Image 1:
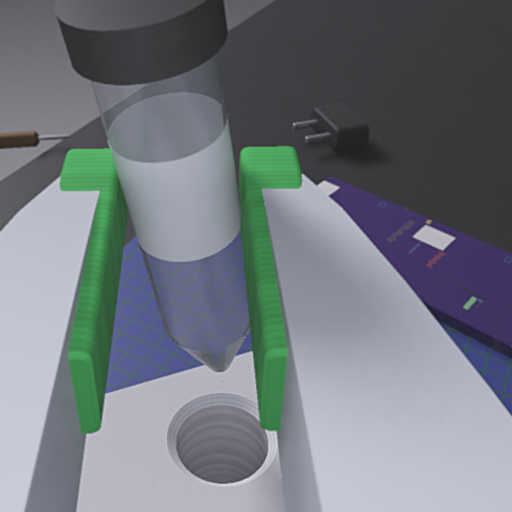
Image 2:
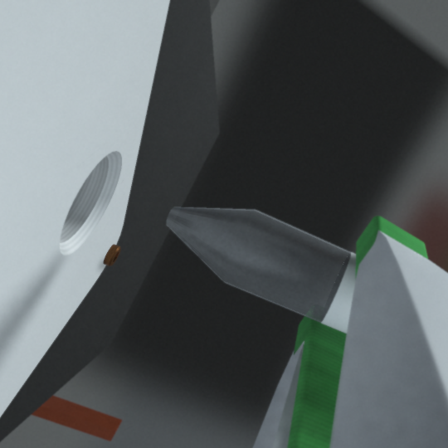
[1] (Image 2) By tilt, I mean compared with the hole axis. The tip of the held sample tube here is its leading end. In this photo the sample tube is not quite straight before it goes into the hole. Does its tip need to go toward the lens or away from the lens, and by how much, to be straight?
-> Toward the lens, 10°
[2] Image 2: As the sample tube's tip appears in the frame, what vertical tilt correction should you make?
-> Tip tilted up
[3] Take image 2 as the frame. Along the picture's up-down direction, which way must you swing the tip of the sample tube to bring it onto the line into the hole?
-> Upward
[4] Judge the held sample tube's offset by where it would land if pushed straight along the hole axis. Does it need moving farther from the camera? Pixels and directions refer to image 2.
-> No.
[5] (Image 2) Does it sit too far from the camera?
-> Yes.
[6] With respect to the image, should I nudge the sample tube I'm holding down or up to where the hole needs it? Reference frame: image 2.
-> down
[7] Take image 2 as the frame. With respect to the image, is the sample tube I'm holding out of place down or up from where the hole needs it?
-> up
